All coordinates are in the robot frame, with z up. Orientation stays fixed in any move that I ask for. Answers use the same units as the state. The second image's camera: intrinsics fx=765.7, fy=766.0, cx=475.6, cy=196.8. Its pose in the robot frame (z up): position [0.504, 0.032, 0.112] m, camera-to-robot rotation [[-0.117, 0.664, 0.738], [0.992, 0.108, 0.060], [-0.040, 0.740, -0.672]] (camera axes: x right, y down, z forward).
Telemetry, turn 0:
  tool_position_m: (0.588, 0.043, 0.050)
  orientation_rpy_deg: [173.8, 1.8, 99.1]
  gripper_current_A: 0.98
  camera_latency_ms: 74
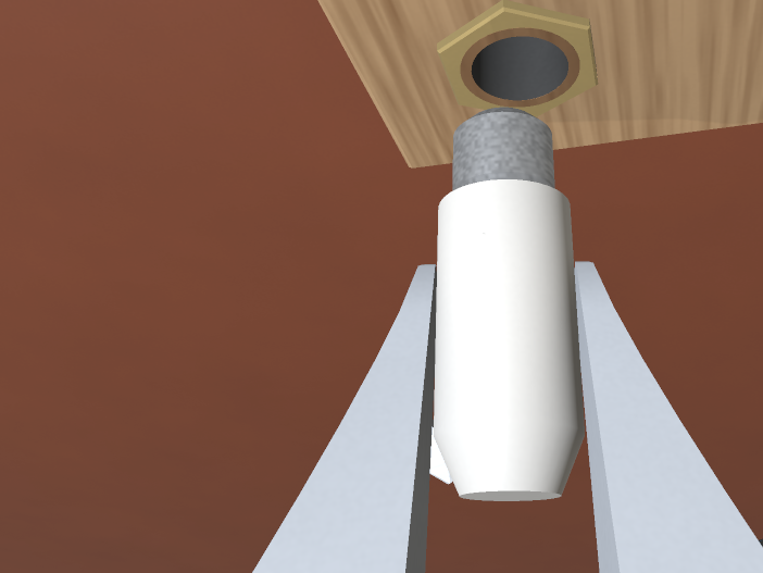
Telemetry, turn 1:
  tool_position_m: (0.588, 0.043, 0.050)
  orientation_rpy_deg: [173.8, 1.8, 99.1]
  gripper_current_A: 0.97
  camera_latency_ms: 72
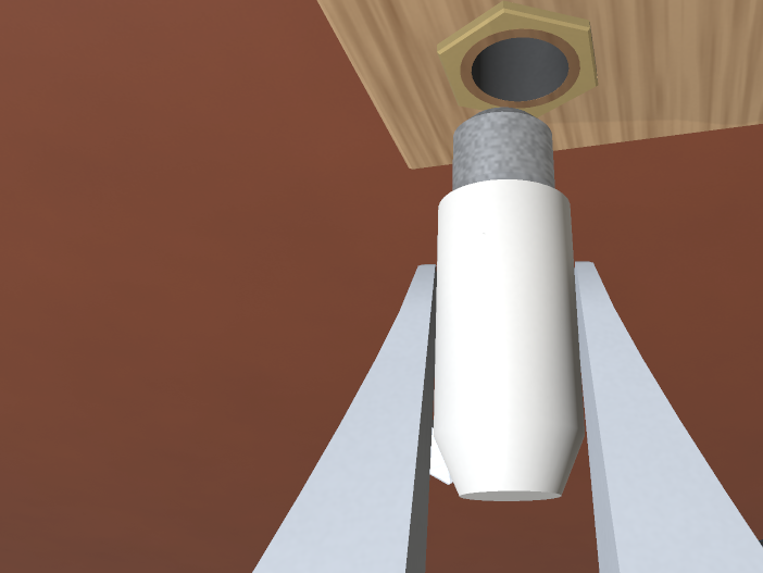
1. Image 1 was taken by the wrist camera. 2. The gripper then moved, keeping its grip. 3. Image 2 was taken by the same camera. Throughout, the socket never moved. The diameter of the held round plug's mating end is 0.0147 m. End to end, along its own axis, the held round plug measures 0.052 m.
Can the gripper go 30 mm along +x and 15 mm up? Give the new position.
(0.618, 0.043, 0.065)

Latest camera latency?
72 ms
